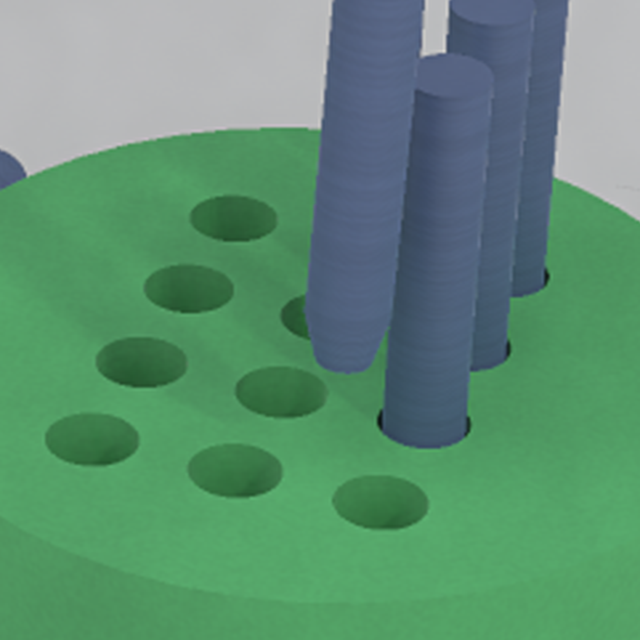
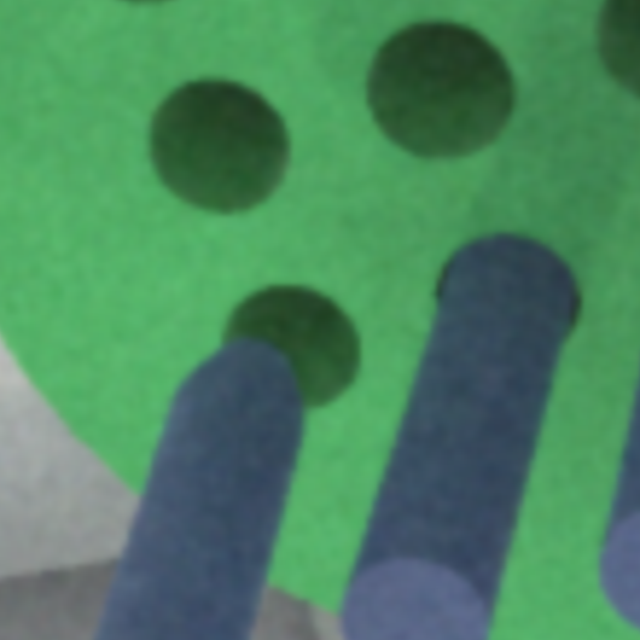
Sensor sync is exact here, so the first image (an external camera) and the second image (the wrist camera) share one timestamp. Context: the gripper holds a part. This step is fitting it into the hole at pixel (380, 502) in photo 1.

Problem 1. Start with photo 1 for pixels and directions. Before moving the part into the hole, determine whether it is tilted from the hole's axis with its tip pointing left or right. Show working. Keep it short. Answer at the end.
Tip at [343, 358]
30 mm back along its center line: [370, 83]
If it were straight, that would be at [359, 89]
The difference has a component of 9.9 px right
At about 10.72 px/mm, that's 9.9 / 10.72 = 0.9 mm
Its tail end leans asin(0.9 / 30) = 2° that way, so its tip points left
=> left
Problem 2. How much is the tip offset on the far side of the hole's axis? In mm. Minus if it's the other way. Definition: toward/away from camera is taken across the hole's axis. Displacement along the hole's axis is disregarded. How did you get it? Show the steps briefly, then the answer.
Photo 1: tip at [343, 358], hole at [380, 502]
Photo 2: tip at [249, 379], hole at [291, 348]
Let g be the gap along the axis, d the offset away from photo 1's camera, and s the offset to the right in photo 1
s ≈ -4.5 mm
In photo 1 it looks 13.7 mm out along the axis: 0.82 g + 0.57 d = 13.7
In photo 2 it looks 2.7 mm out along the axis: 0.49 g - 0.69 d + 0.53 s = 2.7
Solving: g = 14.6 mm, d = 3.0 mm
=> 3.0
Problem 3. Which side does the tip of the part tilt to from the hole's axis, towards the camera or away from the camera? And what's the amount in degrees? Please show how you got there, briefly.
If it were straight, the part would be seen about 57° from end-on
It's seen about 59° from end-on
Its tail end leans 59 - 57 = 2° away from the camera, so its tip points towards the camera
=> 2° towards
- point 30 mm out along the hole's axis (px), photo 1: [398, 242]
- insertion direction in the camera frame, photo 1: [-0.03, 0.82, 0.58]
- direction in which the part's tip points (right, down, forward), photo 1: [-0.06, 0.84, 0.54]
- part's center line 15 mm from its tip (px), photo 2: [213, 499]
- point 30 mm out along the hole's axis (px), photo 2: [200, 580]
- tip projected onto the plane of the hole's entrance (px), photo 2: [291, 275]
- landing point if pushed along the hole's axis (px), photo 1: [335, 482]
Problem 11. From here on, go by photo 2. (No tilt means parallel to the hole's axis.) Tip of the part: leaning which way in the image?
Left
